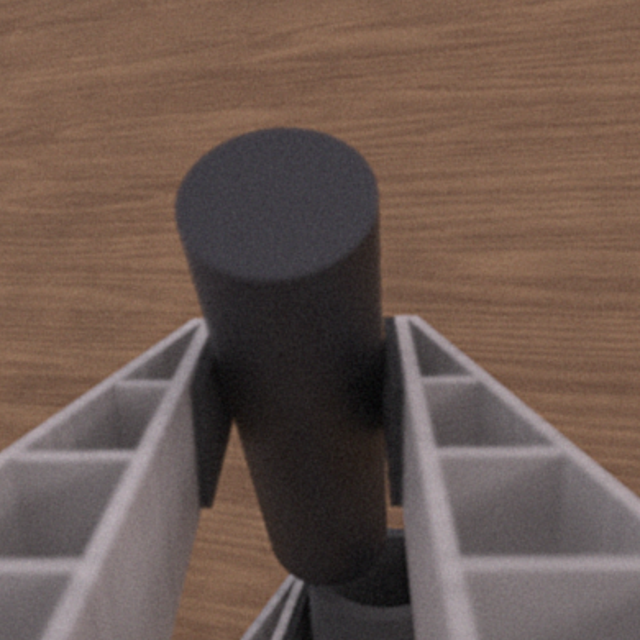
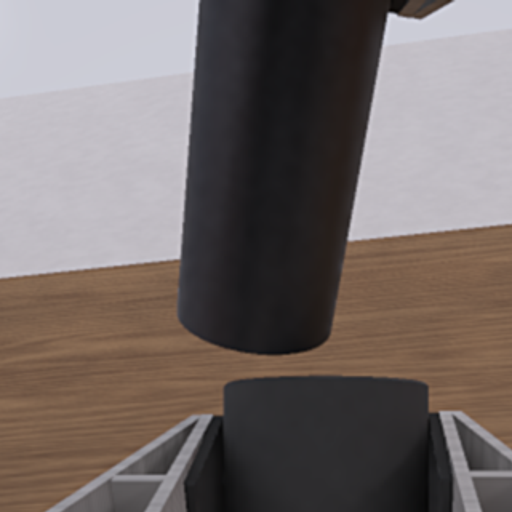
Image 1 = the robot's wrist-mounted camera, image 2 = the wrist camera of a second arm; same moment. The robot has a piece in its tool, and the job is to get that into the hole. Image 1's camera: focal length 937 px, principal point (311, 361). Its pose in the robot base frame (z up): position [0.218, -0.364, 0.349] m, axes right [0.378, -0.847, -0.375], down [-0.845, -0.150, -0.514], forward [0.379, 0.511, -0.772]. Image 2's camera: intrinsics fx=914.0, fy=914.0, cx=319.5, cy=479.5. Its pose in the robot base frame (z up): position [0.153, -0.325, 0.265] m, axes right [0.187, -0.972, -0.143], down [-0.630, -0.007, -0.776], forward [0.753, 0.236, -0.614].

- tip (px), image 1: (328, 529)
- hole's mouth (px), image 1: (386, 569)
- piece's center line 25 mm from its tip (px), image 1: (317, 462)
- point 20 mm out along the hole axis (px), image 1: (381, 468)
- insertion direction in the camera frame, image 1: [0.06, 0.92, 0.38]
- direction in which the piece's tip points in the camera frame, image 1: [0.08, 0.55, 0.83]
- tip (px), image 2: (254, 318)
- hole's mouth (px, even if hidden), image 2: (326, 384)
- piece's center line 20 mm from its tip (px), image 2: (274, 165)
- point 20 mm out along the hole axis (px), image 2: (326, 234)
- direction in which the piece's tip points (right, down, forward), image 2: [-0.15, 0.81, 0.56]
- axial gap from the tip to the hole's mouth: 8.4 mm
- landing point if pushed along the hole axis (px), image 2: (254, 382)
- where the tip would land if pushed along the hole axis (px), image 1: (330, 570)

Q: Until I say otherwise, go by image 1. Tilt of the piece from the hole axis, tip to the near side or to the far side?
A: far side

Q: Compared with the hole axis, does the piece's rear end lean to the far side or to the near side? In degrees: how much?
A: 34.2° to the near side

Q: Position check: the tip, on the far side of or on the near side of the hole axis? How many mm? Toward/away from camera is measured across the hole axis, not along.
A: 0.6 mm to the far side
